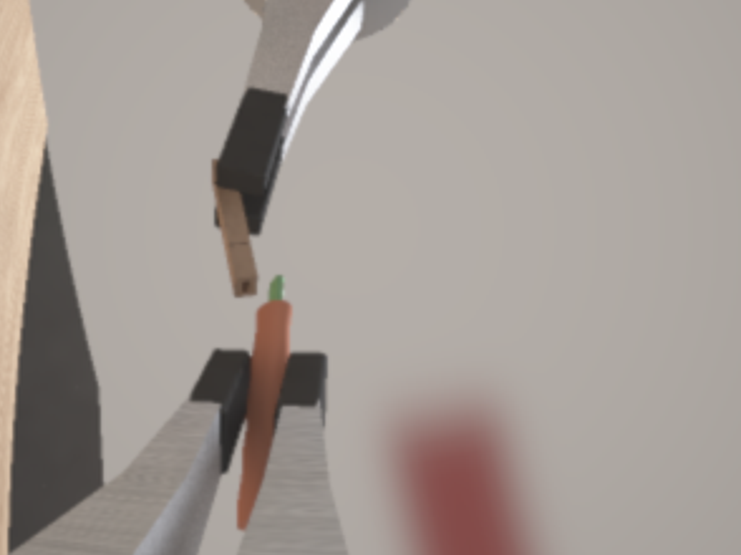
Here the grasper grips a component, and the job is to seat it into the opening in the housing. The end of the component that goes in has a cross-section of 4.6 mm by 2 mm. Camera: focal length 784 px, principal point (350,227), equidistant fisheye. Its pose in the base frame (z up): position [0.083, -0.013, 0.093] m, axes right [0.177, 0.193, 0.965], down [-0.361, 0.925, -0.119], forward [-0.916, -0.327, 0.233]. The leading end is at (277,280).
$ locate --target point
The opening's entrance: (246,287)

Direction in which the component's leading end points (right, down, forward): [0.02, -0.77, 0.63]
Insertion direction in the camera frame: [-0.25, -0.76, 0.60]
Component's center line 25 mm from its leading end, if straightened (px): (300,372)
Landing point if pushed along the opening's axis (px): (273,263)

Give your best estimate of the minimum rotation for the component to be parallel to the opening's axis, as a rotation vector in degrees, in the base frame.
[15, -5, -1]

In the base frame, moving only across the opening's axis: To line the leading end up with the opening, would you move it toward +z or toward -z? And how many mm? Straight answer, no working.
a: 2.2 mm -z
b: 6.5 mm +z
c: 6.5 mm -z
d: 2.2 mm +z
c

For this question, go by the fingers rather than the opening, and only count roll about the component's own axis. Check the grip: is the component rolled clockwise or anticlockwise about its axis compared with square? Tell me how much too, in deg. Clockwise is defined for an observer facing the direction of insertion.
Hard to tell from this view: somewhere between 58° clockwise and 3° clockwise. I'd look again from closer, or from another side.

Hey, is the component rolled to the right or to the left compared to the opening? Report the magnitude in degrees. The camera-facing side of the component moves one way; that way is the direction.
Unclear from this view: somewhere between 5° right and 59° right. A closer look or another angle would help.

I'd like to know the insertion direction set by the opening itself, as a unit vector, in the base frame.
[-0.31, -0.95, -0.01]

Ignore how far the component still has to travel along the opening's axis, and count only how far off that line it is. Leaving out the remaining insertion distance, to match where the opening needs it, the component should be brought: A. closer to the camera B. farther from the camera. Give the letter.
B
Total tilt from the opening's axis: 16°
